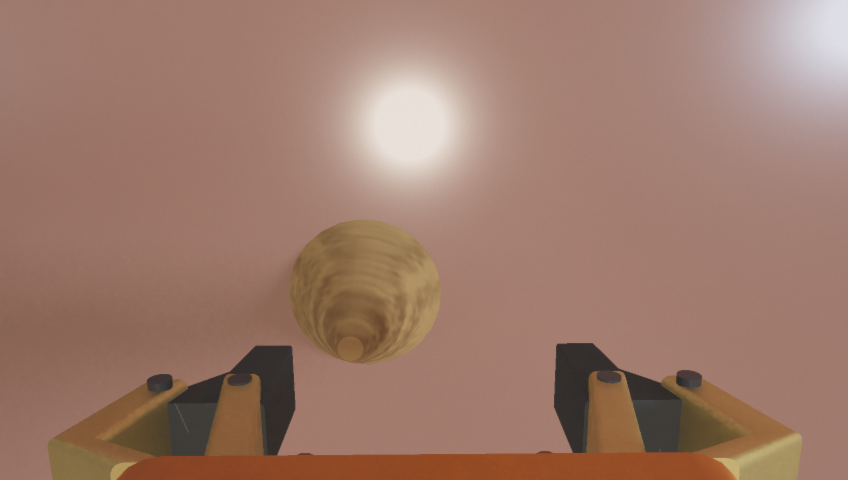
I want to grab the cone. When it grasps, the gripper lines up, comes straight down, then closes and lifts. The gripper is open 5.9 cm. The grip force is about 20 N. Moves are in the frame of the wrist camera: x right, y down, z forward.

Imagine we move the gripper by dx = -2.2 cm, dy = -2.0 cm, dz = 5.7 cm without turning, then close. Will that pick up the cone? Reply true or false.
false
